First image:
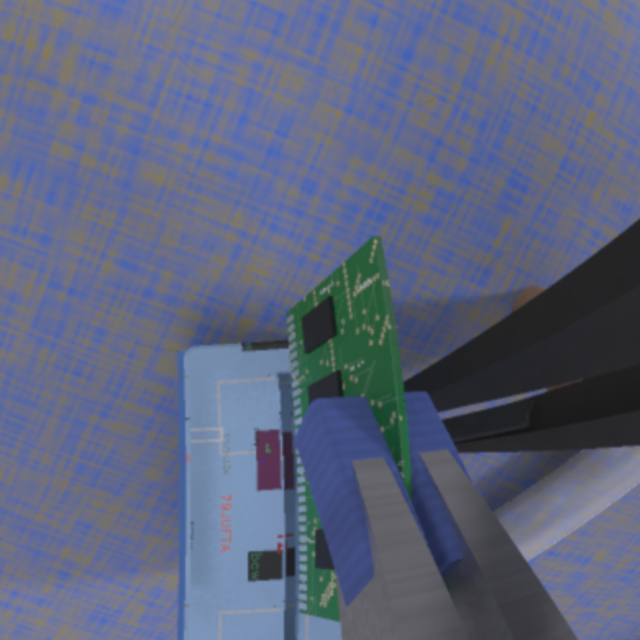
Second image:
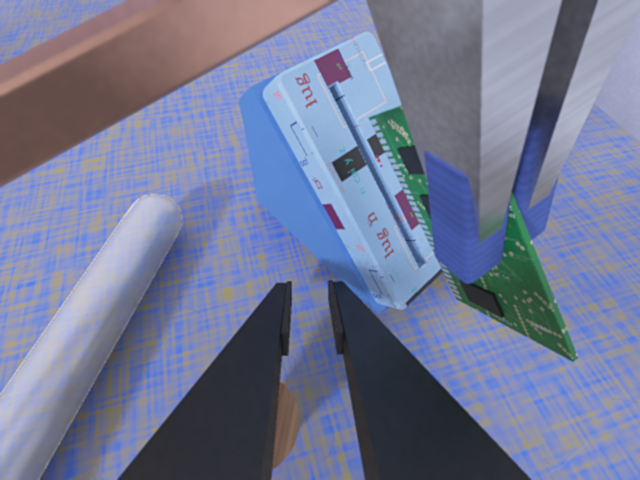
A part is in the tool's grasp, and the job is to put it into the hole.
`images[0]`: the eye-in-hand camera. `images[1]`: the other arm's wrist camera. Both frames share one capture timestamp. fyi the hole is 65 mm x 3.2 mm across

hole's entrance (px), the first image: (291, 516)
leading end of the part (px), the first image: (299, 459)
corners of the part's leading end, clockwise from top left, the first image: (286, 318), (292, 318), (305, 606), (298, 607)
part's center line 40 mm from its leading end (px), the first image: (401, 428)
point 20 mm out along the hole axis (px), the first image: (305, 515)
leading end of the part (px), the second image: (417, 213)
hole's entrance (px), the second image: (381, 181)
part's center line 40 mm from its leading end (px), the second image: (523, 236)
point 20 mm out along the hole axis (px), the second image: (428, 173)
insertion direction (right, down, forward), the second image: [-0.46, 0.00, 0.89]
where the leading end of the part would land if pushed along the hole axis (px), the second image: (395, 214)
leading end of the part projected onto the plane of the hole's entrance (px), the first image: (293, 463)

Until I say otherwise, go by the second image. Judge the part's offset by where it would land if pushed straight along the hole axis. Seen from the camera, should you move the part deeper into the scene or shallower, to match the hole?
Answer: Shallower

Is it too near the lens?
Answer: No

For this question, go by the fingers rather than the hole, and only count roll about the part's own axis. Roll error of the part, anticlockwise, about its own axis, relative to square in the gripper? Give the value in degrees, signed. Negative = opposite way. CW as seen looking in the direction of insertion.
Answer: -1

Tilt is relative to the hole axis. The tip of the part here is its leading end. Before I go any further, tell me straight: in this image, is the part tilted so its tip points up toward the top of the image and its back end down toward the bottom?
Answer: Yes

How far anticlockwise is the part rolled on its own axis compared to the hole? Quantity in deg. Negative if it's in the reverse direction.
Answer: 0

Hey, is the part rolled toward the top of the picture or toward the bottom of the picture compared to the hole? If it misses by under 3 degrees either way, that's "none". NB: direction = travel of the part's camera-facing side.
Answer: none

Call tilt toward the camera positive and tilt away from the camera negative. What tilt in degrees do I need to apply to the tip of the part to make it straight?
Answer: +14°

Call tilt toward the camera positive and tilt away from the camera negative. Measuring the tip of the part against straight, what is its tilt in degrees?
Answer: -14°

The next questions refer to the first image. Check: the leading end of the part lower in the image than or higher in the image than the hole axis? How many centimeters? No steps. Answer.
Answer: higher, 1.17 cm

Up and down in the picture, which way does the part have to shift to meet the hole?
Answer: Down
